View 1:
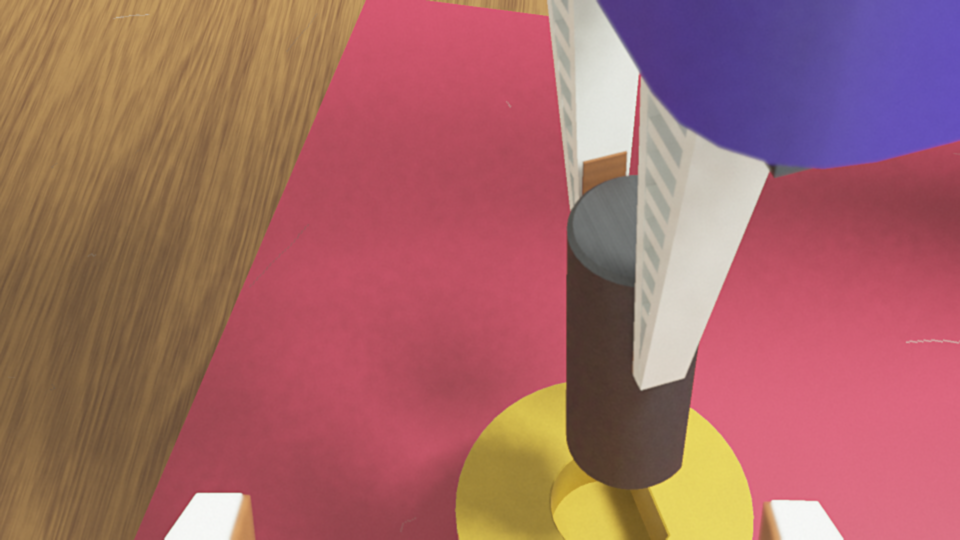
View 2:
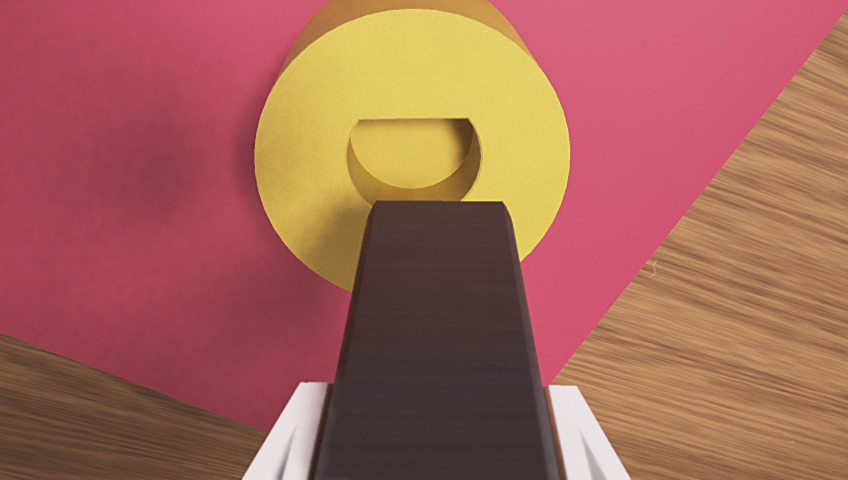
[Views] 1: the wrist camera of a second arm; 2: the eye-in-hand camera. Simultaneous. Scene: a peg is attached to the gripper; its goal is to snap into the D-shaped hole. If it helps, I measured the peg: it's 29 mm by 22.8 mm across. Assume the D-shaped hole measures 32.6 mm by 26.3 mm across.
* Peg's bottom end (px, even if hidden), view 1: (628, 437)
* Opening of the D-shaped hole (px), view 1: (613, 502)
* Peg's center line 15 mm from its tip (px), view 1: (631, 400)
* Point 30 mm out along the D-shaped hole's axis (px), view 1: (620, 444)
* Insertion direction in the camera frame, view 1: [0.03, 0.61, 0.79]
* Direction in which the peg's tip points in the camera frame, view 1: [0.05, 0.66, 0.75]
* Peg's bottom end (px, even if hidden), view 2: (439, 236)
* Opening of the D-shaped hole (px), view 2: (413, 159)
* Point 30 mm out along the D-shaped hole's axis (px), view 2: (418, 214)
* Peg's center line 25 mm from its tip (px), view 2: (438, 307)
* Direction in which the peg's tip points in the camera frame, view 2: [0.02, -0.47, 0.88]
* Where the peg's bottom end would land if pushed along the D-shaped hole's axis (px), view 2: (429, 159)
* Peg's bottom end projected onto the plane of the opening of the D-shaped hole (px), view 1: (618, 514)
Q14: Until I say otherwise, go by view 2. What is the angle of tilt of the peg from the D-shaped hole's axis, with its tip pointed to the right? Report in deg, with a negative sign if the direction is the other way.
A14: 4
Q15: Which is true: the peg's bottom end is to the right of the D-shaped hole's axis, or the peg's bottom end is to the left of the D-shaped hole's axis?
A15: Right
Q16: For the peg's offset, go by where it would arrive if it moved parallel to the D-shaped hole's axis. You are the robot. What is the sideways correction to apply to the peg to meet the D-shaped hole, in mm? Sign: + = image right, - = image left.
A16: -4 mm
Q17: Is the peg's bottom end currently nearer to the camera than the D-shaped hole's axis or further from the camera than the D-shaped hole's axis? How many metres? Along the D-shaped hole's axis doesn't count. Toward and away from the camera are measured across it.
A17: 0.000 m
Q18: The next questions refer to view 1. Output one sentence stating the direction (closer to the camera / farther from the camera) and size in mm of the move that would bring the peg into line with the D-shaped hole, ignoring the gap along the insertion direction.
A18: Move it 3 mm farther from the camera.
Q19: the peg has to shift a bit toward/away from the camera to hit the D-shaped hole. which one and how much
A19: away, 3 mm
